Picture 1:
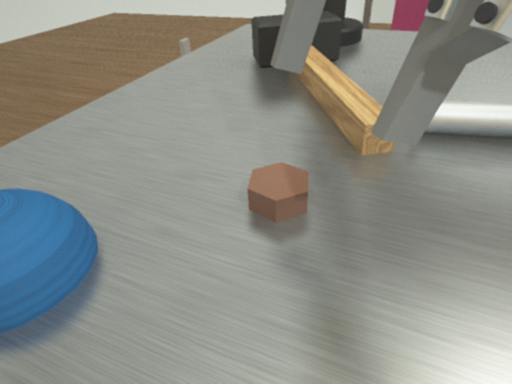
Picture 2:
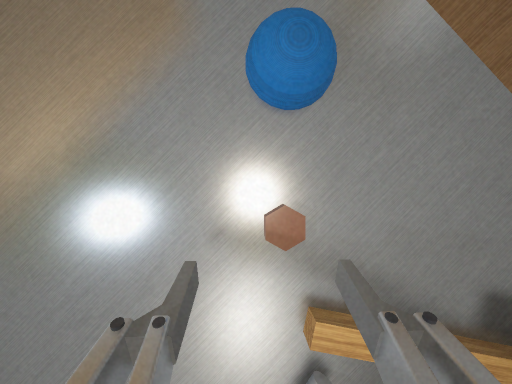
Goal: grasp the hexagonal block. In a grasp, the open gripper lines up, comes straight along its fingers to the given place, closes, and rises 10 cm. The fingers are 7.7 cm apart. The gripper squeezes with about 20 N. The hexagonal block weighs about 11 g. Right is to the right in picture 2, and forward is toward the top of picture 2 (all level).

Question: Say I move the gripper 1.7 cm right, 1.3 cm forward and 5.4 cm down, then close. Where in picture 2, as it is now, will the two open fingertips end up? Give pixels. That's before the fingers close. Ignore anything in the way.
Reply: [235, 230] and [331, 229]

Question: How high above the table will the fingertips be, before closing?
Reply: 1.0 cm

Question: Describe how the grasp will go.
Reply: It's held firmly, and lifts cleanly.

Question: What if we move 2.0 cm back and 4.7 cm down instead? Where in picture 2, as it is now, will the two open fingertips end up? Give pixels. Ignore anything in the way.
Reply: [212, 275] and [312, 274]

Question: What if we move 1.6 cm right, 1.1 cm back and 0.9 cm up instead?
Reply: [226, 300] and [374, 298]
